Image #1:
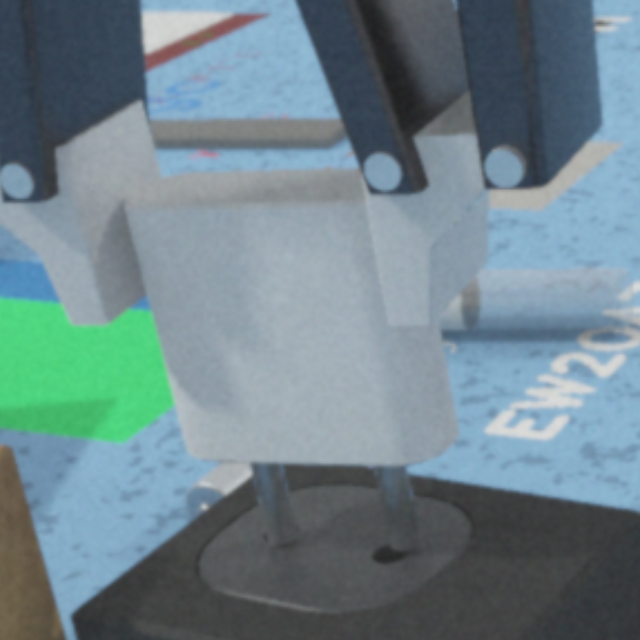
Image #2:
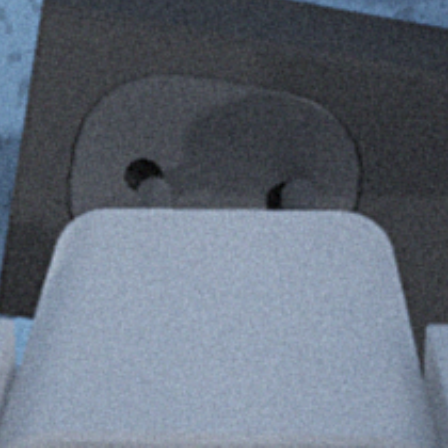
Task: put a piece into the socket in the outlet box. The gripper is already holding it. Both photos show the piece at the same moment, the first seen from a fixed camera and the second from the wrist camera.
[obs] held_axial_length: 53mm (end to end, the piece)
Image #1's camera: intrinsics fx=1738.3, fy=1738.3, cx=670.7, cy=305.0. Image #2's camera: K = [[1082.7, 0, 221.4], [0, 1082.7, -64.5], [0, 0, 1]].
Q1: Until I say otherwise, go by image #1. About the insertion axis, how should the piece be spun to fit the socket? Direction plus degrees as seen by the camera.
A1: CW 11°
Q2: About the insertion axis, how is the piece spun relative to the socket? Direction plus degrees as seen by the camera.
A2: CCW 11°
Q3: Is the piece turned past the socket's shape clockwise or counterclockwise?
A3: counterclockwise
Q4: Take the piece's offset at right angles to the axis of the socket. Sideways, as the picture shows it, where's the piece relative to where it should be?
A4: Too far right
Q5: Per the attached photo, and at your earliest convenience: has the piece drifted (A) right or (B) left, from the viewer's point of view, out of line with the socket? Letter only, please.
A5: A
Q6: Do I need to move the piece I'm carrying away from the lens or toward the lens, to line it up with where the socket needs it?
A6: I need to move it away from the lens.
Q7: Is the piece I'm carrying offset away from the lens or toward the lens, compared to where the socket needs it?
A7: It's offset toward the lens.
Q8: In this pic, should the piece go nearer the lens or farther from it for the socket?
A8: Farther
